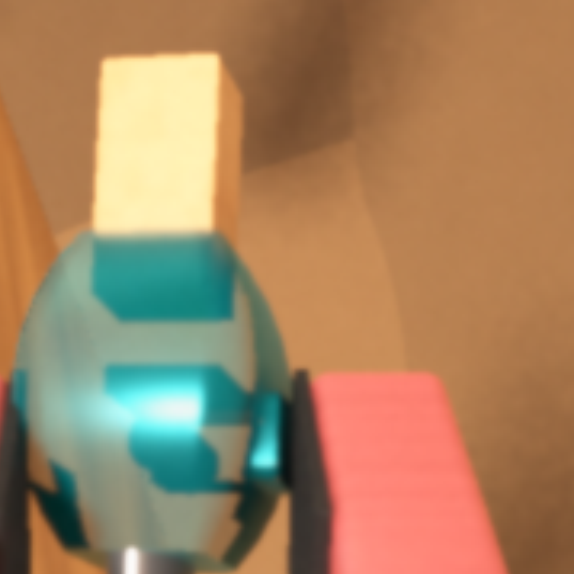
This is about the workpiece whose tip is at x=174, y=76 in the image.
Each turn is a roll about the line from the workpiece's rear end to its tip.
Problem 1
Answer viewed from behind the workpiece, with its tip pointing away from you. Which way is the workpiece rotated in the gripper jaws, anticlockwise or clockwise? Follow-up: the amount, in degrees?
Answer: 14° anticlockwise
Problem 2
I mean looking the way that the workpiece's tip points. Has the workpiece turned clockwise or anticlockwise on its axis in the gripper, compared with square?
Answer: anticlockwise
